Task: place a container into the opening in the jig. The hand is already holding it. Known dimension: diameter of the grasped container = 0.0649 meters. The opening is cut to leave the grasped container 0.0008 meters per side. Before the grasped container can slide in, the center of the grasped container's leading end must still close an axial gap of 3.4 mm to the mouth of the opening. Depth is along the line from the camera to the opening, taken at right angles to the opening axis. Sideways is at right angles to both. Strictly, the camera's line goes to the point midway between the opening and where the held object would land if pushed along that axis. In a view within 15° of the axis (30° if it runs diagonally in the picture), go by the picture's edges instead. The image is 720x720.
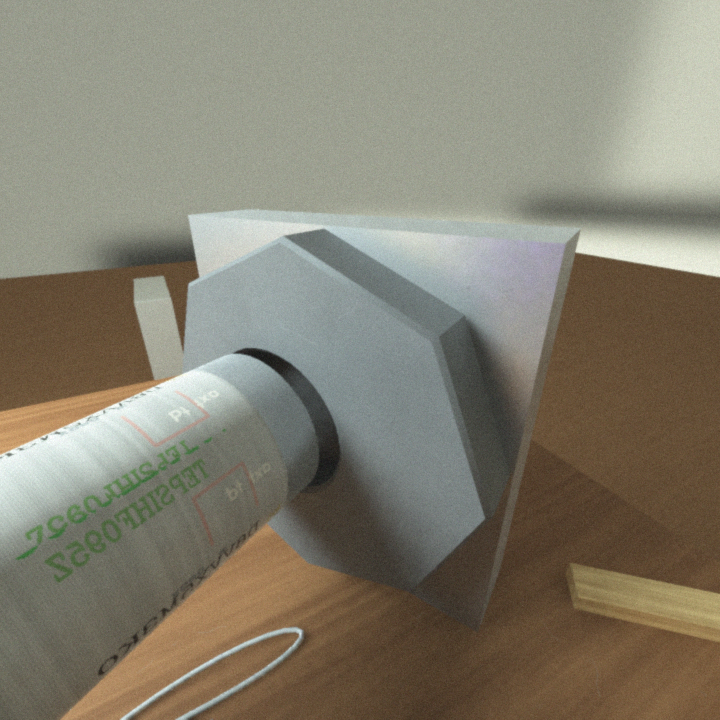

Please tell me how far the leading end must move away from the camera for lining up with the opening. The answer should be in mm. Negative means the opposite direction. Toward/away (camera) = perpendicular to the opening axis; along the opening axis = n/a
-2
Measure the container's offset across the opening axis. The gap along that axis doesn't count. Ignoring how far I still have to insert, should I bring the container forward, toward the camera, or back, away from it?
I should bring it forward.
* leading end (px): (262,422)
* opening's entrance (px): (274,424)
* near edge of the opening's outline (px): (316,396)
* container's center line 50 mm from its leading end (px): (152,496)
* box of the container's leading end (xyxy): [214, 357, 317, 483]
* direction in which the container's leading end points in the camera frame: [0.55, -0.37, 0.75]
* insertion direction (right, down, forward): [0.55, -0.37, 0.75]
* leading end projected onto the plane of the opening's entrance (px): (267,418)
